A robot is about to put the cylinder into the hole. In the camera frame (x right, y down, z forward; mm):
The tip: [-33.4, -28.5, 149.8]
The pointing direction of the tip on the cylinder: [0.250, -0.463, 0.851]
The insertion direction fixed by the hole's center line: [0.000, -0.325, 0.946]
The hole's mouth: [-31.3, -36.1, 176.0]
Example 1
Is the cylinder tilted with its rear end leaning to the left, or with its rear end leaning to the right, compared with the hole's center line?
left
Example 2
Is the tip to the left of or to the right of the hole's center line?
left
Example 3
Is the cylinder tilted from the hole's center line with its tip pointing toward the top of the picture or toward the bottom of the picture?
up
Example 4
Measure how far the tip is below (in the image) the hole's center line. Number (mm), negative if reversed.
-1.4
